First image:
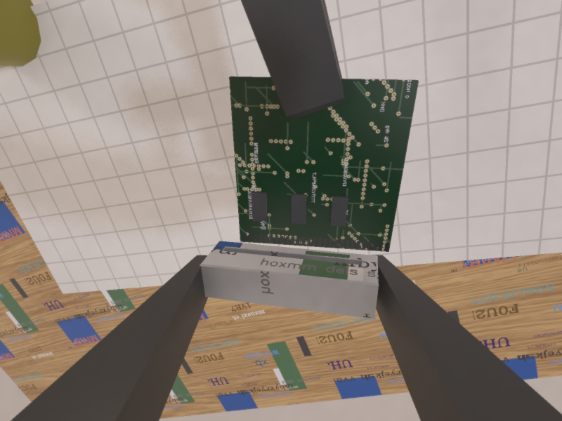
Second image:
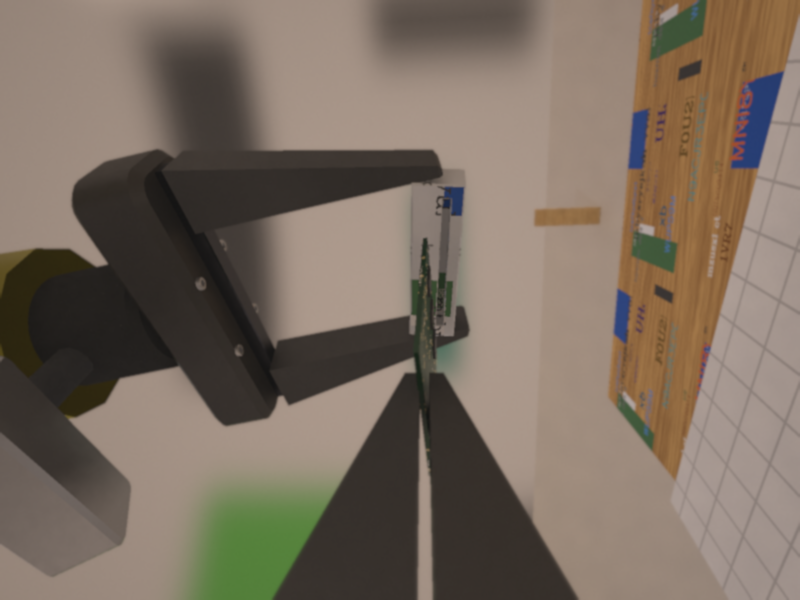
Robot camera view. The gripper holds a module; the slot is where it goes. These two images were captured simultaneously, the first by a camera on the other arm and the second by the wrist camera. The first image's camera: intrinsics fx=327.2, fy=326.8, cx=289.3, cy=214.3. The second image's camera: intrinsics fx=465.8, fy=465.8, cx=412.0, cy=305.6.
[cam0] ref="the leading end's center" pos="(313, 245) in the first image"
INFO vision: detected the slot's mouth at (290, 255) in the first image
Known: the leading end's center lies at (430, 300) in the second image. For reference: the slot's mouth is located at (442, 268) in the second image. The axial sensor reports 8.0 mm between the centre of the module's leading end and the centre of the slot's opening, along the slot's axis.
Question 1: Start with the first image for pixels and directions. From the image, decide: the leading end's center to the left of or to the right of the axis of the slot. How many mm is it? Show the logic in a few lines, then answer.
Leading end at (313, 245), slot at (290, 255)
Gap along the axis ≈ 8.0 mm
Pushed straight in, it lands at (312, 263)
Its miss has a component of 22.6 px to the right
Scale that way ≈ 2.55 px/mm
Offset = 22.6 / 2.55 = 8.9 mm
=> Right, 8.9 mm

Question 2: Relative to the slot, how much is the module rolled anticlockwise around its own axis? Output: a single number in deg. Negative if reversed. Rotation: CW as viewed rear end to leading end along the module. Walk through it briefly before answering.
Across its leading end, its midline runs from (242, 241) to (386, 250)
Matched to the slot, that would run from (244, 237) to (387, 255)
So it's rolled about 6° anticlockwise
=> 6

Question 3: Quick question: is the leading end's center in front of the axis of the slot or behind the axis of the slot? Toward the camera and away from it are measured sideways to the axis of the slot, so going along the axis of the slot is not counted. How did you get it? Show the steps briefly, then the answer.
The first image: leading end at (313, 245), slot at (290, 255)
The second image: leading end at (430, 300), slot at (442, 268)
Let g be the gap along the axis, d the offset away from the first image's camera, and s the offset to the right in the first image
s ≈ 8.9 mm
In the first image it looks 3.2 mm out along the axis: 0.84 g + 0.55 d - 0.02 s = 3.2
In the second image it looks -4.6 mm across the axis (right is positive): 0.99 d + 0.14 s = -4.6
Solving: g = 7.9 mm, d = -5.9 mm
=> In front

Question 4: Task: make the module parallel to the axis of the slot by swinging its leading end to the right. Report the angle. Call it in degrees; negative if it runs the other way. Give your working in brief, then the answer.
Leading end at (313, 245)
30 mm back along its center line: (316, 169)
If it were straight, that would be at (313, 168)
The difference has a component of 3.2 px to the right
At about 3.01 px/mm, that's 3.2 / 3.01 = 1.1 mm
Its rear end leans asin(1.1 / 30) = 2° that way, so its leading end points to the left
=> 2

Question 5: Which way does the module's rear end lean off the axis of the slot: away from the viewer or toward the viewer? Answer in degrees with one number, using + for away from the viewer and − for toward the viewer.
-1

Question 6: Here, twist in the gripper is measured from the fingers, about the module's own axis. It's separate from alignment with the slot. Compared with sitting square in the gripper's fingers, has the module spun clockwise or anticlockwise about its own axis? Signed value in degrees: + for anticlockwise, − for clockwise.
4

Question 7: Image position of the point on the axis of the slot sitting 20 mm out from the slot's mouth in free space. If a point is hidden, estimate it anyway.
(288, 210)

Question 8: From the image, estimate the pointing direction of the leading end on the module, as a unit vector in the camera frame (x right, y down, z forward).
[-0.01, 0.89, 0.45]

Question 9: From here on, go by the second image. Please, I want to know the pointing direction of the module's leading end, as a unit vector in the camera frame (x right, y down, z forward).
[0.06, -0.61, 0.79]

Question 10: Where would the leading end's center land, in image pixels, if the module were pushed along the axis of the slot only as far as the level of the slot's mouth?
(431, 288)

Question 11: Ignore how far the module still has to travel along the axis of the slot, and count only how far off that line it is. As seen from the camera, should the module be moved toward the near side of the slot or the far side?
near

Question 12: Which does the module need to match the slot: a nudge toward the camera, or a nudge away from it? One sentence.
It needs a nudge toward the camera.
